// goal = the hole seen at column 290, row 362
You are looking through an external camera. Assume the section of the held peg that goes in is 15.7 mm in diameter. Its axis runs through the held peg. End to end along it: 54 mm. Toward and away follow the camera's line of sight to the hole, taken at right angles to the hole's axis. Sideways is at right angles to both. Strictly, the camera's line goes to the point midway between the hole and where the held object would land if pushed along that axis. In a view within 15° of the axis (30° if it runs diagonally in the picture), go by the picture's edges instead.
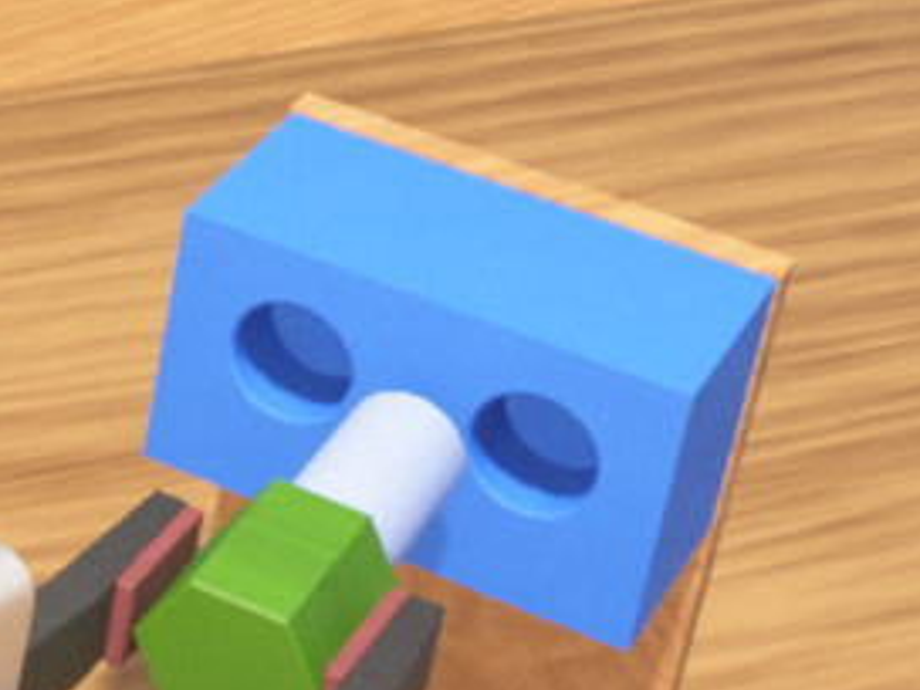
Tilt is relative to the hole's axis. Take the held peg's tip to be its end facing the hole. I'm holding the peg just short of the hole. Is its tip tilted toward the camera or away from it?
Toward the camera.
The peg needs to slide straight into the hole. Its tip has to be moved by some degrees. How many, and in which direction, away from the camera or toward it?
3 degrees, away from the camera.
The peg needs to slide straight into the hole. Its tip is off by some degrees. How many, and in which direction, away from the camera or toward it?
3 degrees, toward the camera.
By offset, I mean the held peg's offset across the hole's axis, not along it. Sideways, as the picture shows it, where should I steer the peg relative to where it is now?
Further left
